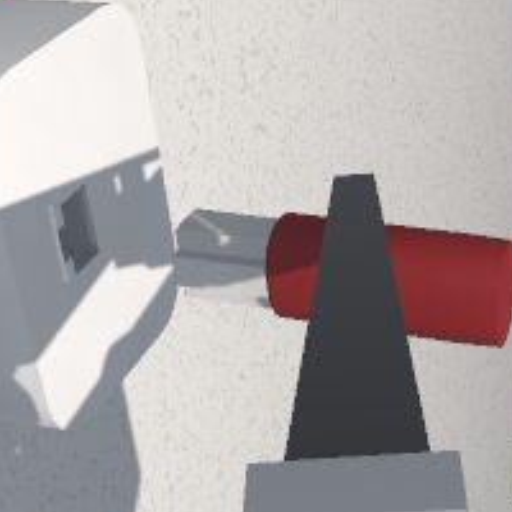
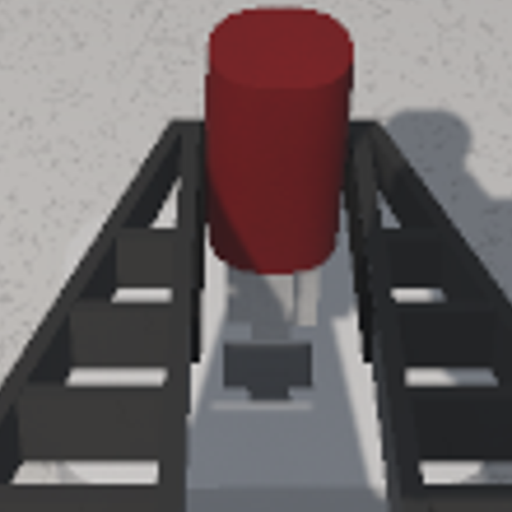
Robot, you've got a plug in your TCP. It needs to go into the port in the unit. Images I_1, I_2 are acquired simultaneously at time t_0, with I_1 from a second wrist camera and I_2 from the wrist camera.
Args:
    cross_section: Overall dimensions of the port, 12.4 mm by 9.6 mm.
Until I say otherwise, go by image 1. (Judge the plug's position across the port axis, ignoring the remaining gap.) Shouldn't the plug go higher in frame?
Yes
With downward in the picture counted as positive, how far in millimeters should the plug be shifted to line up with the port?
-1.5 mm
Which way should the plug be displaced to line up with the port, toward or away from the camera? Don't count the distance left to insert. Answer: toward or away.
away
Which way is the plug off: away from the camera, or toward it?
toward
